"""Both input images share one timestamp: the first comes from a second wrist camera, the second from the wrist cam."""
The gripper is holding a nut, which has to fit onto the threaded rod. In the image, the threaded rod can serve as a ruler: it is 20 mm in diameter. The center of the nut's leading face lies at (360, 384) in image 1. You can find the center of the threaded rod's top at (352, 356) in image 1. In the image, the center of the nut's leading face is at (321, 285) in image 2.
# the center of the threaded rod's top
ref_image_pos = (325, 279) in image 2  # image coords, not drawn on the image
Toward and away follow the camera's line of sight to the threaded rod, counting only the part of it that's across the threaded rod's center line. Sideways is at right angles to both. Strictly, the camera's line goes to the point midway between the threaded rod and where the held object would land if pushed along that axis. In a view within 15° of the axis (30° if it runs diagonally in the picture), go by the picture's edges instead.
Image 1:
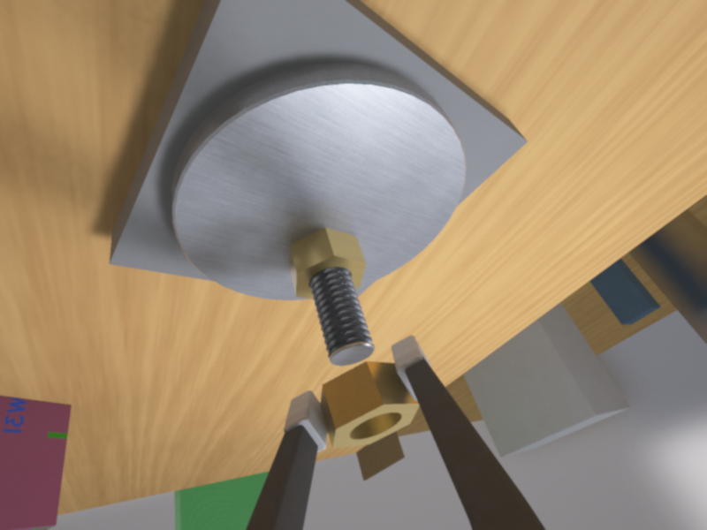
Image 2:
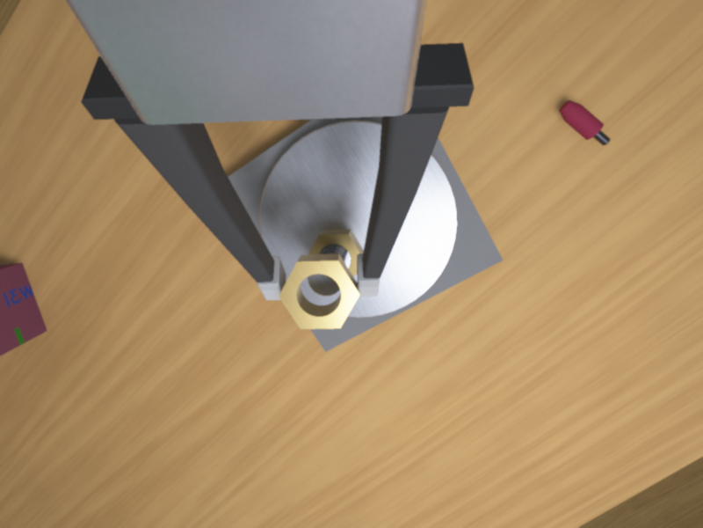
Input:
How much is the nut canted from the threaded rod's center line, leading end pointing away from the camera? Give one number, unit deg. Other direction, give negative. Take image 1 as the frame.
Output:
5
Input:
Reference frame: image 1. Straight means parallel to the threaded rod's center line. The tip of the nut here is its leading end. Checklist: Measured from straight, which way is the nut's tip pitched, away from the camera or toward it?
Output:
The tip is pitched 5° away from the camera.
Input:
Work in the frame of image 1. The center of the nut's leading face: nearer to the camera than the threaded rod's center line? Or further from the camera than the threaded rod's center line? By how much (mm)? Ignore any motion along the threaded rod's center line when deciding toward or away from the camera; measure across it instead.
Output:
Nearer, 0.9 mm
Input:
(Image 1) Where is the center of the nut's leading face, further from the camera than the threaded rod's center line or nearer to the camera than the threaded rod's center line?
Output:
Nearer
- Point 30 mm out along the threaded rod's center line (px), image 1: (374, 430)
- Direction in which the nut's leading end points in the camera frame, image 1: [-0.32, -0.71, 0.62]
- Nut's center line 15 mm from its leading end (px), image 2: (319, 294)
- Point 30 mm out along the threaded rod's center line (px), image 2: (315, 300)
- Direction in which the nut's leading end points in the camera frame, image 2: [0.00, -0.22, 0.98]
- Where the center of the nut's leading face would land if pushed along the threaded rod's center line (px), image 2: (325, 277)
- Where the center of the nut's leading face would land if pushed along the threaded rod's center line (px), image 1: (351, 355)
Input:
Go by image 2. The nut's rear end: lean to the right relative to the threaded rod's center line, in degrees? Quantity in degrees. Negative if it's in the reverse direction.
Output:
3
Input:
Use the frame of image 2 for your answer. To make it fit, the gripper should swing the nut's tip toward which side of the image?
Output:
Right
